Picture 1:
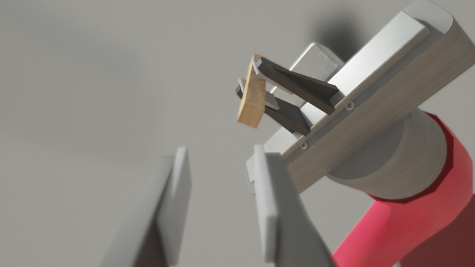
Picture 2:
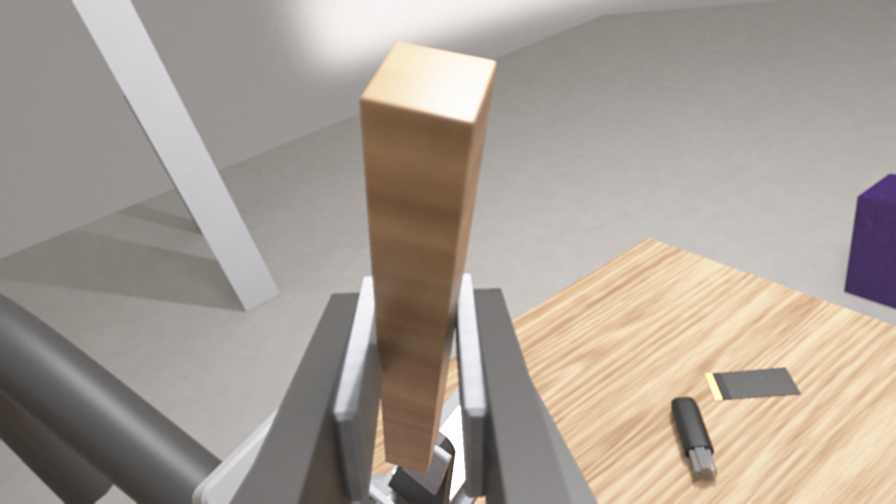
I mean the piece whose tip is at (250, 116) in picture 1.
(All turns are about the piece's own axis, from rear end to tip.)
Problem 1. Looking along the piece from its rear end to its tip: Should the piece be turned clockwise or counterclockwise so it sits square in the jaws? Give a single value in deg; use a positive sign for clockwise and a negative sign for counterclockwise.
-17

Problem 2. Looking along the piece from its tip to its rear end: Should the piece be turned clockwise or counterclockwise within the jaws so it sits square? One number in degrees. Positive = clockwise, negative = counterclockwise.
+17

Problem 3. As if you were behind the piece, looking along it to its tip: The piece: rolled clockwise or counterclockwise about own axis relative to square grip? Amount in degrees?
clockwise, 17°
